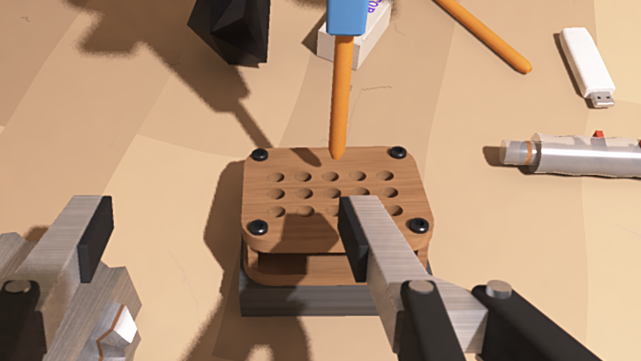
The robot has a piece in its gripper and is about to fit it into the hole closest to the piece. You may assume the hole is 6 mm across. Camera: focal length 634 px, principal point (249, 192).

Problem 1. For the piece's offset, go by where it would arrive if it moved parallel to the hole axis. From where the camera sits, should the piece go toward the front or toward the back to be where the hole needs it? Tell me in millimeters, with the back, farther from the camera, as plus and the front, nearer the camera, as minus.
+1.8 mm
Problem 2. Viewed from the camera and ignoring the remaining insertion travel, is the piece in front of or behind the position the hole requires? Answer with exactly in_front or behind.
in_front
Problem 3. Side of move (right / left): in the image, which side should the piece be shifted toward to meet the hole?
Left
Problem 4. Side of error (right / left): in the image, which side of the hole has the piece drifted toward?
Right
